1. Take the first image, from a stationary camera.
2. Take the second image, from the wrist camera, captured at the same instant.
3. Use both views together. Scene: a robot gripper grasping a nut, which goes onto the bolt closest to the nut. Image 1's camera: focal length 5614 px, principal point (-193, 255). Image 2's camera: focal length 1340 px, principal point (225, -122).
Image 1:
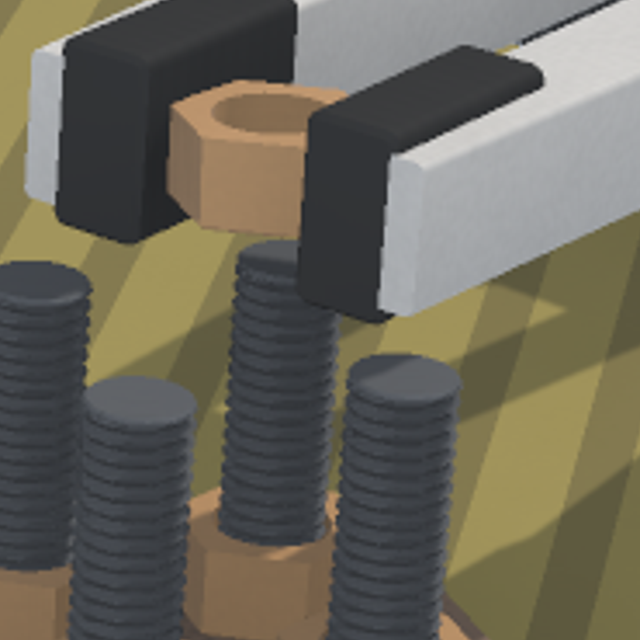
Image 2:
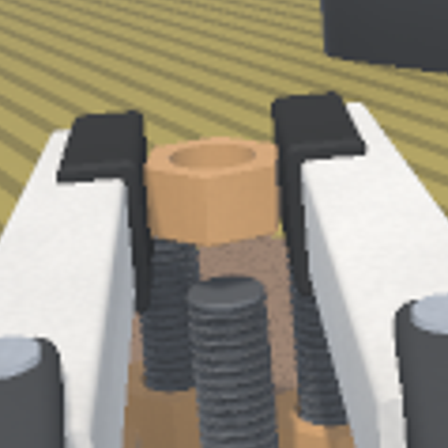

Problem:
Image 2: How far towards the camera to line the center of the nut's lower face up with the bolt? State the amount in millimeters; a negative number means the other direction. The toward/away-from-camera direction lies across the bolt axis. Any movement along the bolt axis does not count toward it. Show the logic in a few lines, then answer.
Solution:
Image 2: leading end at (215, 223), bolt at (226, 289)
Image 1: leading end at (269, 205), bolt at (290, 258)
Let g be the gap along the axis, d the offset away from image 2's camera, and s the offset to the right in image 2
s ≈ -0.5 mm
In image 2 it looks 6.3 mm out along the axis: 0.93 g + 0.36 d = 6.3
In image 1 it looks 3.6 mm out along the axis: 0.93 g - 0.31 d + 0.2 s = 3.6
Solving: g = 5.3 mm, d = 3.9 mm
=> 3.9
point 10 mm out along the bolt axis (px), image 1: (300, 126)
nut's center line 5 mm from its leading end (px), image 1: (272, 137)
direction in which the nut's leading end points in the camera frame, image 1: [-0.01, 0.94, 0.35]
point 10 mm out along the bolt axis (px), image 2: (217, 188)
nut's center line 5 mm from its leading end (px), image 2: (213, 173)
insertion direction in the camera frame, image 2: [0.09, 0.99, 0.07]
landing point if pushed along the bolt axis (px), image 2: (220, 275)
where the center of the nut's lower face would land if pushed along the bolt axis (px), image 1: (264, 275)
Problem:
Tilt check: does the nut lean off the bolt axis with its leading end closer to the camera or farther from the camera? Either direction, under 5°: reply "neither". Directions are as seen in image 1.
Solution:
neither
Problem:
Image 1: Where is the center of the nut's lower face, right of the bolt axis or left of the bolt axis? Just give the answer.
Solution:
left
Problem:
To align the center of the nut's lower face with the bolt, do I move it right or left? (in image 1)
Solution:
right
